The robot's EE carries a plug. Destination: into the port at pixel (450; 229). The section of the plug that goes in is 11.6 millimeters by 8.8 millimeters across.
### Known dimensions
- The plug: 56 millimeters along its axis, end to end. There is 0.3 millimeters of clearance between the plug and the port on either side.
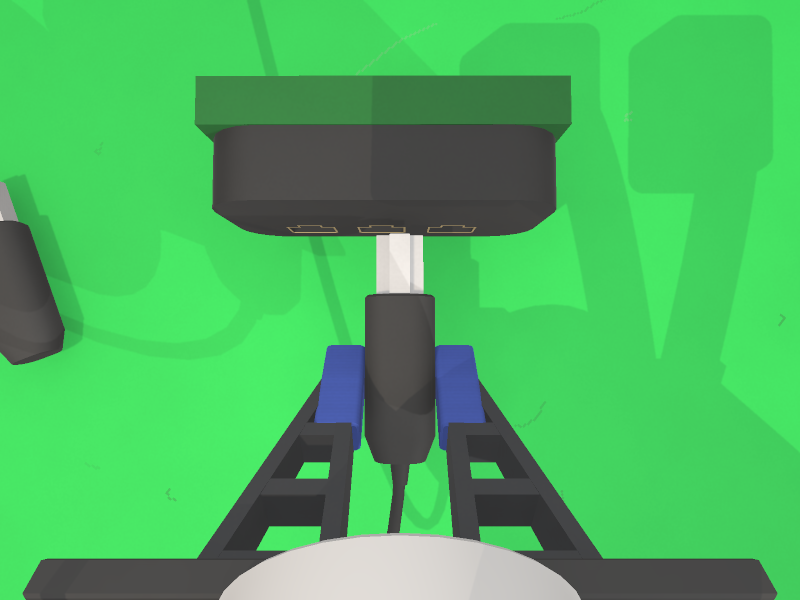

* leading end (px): [399, 237]
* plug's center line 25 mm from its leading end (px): [399, 335]
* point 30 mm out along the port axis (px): [451, 336]
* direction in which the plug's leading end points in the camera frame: [0.00, -1.00, 0.07]
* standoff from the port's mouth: 4.3 mm
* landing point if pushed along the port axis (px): [399, 220]
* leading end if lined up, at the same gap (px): [451, 245]
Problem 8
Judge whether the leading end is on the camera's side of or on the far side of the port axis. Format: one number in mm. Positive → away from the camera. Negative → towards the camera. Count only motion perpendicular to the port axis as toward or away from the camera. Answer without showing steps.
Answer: -13.3
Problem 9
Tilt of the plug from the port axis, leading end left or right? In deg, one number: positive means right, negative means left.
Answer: -0.1
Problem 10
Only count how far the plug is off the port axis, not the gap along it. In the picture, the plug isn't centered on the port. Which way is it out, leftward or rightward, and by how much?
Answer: Leftward, 13.7 mm
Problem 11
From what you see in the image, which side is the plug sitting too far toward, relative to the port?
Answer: The left
